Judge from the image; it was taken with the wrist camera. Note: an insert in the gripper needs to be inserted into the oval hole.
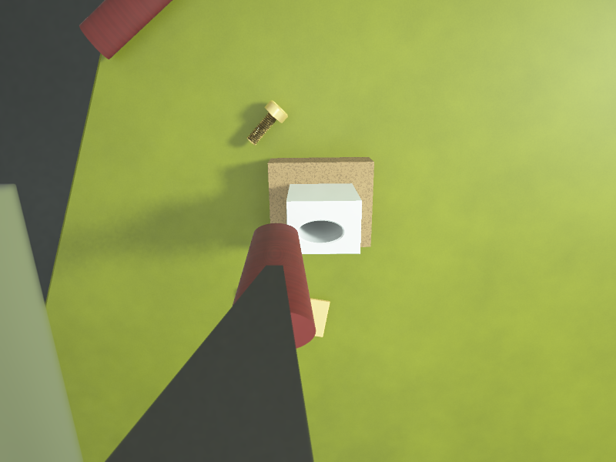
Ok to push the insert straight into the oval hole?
Not yet. Tilt the insert's tail end 3° to the left and 5° away from the viewer, pivoting on its leading end. Shift the insert 24.4 mm to the right and 2.4 mm toward the viewer. Then guide it straight in.
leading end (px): [275, 234]
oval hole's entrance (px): [320, 232]
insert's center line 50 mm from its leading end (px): [274, 260]
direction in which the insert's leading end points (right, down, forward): [-0.06, -0.23, 0.97]
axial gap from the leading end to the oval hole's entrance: 1.1 mm
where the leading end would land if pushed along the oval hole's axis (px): [276, 233]
